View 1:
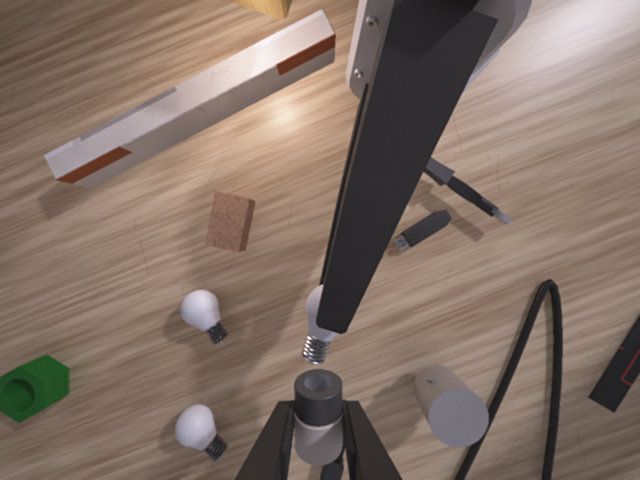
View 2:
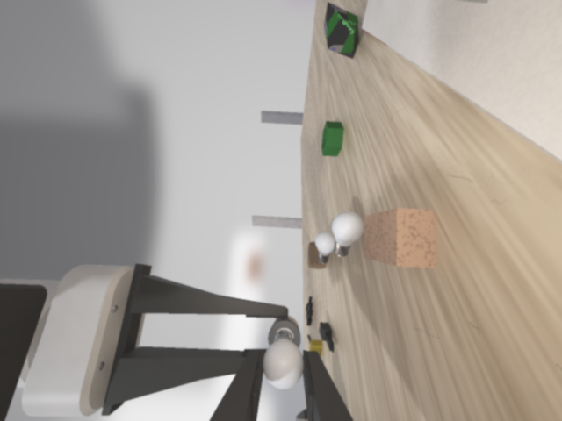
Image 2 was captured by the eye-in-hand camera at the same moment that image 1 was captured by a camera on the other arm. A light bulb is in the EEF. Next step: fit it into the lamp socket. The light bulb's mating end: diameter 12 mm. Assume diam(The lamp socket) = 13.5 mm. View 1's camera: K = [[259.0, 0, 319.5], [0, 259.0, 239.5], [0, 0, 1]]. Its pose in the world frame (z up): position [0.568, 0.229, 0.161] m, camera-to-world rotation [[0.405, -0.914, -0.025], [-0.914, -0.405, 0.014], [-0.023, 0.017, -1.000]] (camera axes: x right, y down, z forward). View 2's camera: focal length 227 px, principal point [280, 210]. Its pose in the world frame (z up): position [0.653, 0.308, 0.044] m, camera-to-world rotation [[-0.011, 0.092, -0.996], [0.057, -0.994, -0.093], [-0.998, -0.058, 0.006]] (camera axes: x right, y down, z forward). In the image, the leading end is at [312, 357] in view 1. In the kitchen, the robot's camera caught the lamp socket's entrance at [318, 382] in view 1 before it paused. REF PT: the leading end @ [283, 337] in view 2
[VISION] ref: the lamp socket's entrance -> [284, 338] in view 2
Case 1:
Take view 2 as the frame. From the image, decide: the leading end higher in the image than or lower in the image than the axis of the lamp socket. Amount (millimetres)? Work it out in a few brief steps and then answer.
Leading end at [283, 337], lamp socket at [284, 338]
Gap along the axis ≈ 12.3 mm
Pushed straight in, it lands at [284, 334]
Its miss has a component of 4.3 px up in the image
Scale that way ≈ 1.58 px/mm
Offset = 4.3 / 1.58 = 2.7 mm
Answer: higher, 2.7 mm

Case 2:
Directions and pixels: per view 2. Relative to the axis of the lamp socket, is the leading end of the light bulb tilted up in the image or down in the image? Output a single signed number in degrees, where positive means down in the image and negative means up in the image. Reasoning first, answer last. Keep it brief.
Leading end at [283, 337]
30 mm back along its center line: [283, 368]
If it were straight, that would be at [281, 349]
The difference has a component of 19.6 px down in the image
At about 2.16 px/mm, that's 19.6 / 2.16 = 9.1 mm
Its rear end leans asin(9.1 / 30) = 18° that way, so its leading end points up in the image
Answer: -18
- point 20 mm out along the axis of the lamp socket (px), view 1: [318, 342]
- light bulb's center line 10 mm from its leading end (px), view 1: [319, 338]
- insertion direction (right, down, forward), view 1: [0.00, 1.00, 0.08]
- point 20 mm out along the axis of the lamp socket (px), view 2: [283, 345]
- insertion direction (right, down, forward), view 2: [0.05, 0.32, 0.95]
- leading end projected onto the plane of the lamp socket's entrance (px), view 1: [312, 382]

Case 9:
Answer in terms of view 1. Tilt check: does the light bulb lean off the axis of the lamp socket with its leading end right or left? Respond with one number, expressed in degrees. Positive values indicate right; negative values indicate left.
-18

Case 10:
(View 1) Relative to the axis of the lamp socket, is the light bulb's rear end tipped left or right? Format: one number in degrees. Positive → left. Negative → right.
-18

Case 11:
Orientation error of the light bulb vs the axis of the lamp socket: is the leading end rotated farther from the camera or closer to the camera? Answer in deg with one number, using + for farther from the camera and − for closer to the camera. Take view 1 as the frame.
-2
